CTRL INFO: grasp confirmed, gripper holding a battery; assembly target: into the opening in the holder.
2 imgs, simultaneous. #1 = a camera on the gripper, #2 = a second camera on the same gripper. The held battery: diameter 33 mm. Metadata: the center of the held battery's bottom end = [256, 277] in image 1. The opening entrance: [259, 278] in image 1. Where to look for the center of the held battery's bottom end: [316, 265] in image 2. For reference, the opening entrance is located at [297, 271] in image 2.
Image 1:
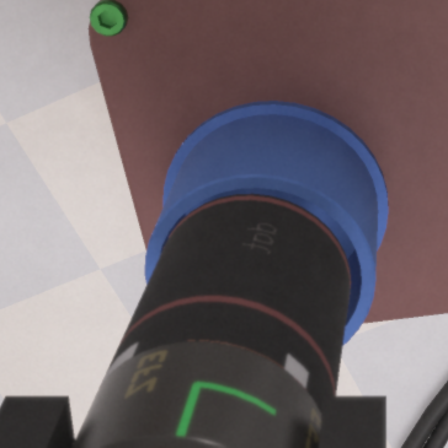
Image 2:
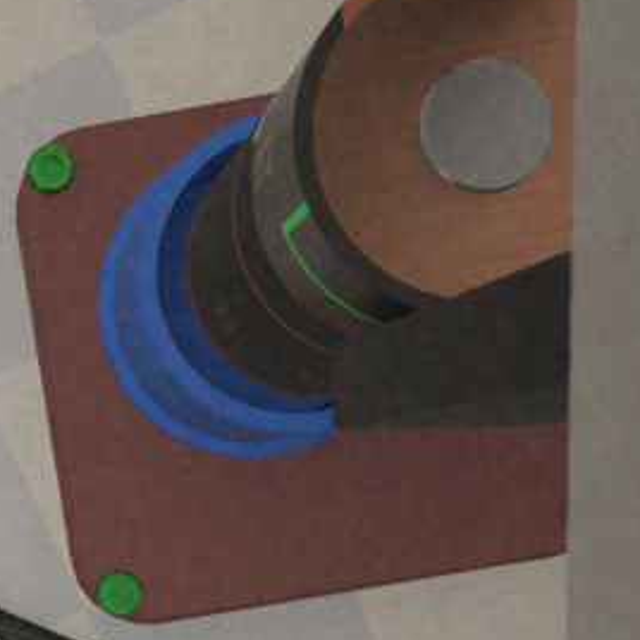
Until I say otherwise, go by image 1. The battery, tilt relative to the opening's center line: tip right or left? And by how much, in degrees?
2° right

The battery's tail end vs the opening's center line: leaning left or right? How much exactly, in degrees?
2° left

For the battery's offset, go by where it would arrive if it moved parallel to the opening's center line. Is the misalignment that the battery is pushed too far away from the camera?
No

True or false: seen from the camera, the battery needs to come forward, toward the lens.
False

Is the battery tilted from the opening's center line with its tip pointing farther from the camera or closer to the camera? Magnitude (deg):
1° closer

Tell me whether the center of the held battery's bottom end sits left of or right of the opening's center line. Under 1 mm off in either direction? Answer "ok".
ok
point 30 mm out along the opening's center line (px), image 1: [236, 385]
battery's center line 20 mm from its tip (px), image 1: [236, 345]
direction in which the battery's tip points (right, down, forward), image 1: [0.04, -0.39, 0.92]
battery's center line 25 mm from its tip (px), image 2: [371, 220]
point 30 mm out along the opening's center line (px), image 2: [361, 227]
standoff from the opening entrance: 2.4 mm
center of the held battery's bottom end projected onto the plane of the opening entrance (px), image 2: [312, 268]
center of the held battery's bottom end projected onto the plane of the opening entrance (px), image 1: [257, 269]

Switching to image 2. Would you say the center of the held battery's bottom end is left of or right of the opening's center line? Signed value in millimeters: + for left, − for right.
-1.8

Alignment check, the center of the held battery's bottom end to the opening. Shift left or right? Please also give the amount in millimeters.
1.8 mm left
